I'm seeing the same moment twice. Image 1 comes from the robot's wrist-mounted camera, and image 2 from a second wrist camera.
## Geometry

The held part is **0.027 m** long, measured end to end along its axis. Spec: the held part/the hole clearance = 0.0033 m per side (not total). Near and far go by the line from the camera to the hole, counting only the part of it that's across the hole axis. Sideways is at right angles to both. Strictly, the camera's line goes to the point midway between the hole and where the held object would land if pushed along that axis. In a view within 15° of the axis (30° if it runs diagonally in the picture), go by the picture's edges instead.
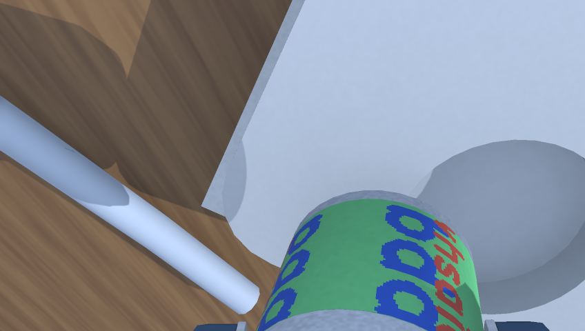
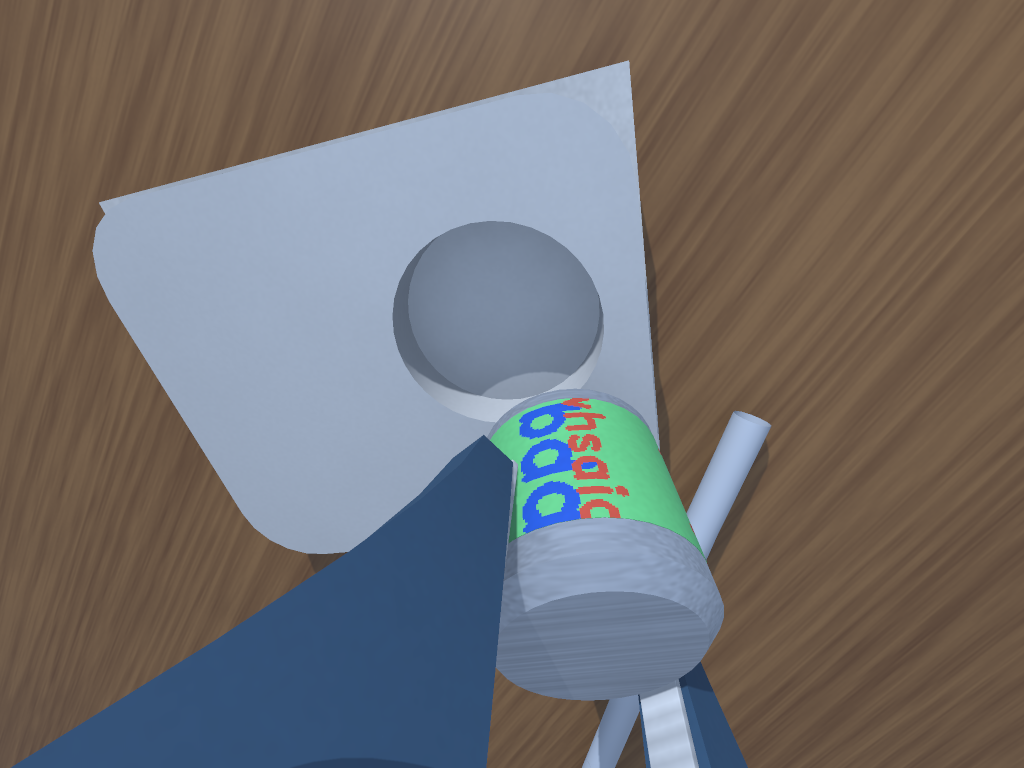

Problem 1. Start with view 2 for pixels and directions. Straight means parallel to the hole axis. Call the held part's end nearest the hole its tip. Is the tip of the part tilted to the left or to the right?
The tip is tilted to the left.
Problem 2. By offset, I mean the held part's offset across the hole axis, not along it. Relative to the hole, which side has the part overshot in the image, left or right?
Right
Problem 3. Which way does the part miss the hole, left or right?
right
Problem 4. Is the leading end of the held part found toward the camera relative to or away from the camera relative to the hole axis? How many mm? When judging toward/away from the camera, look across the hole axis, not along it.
away, 13 mm
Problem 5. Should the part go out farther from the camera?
No
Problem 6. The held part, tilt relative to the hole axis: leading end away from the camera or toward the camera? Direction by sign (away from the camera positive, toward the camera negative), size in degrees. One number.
-6
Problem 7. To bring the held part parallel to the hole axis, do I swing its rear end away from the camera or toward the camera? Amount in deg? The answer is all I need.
toward, 6 degrees
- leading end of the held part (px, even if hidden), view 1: [379, 258]
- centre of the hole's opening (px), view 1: [501, 235]
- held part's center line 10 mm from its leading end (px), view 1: [372, 314]
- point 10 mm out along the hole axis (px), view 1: [525, 284]
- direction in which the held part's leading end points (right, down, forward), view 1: [0.23, -0.46, 0.86]
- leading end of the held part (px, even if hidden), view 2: [566, 449]
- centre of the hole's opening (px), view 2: [496, 332]
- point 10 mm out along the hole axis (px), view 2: [486, 362]
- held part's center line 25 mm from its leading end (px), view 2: [596, 634]
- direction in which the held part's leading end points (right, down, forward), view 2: [-0.01, -0.55, 0.83]
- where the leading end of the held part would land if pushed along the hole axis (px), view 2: [565, 422]
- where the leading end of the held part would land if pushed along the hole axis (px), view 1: [375, 227]
